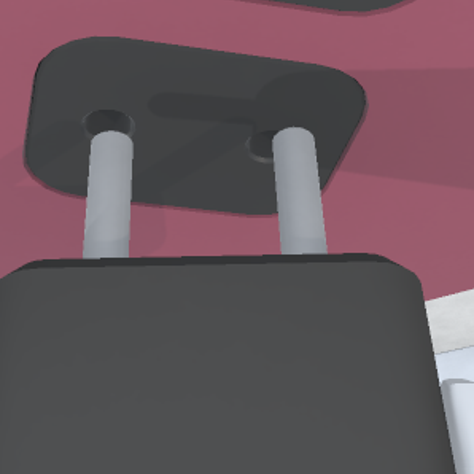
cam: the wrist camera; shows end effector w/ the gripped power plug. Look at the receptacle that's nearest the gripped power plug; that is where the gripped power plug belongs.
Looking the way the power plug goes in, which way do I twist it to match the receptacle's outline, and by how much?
Clockwise, 13°
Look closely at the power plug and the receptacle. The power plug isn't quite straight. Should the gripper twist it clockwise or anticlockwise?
clockwise
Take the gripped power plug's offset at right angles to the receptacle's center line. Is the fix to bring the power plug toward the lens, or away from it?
Away from the lens, 7 mm.
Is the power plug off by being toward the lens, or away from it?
Toward the lens, 7 mm.
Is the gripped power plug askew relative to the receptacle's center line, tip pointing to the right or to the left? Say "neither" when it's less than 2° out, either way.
neither
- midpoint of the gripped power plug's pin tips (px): x=202, y=138
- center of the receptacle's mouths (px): x=190, y=137
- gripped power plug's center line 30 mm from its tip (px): x=208, y=421
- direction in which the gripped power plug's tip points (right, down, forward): [-0.01, -0.73, 0.68]
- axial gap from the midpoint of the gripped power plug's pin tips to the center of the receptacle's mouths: 5 mm
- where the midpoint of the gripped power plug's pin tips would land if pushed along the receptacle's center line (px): x=201, y=98
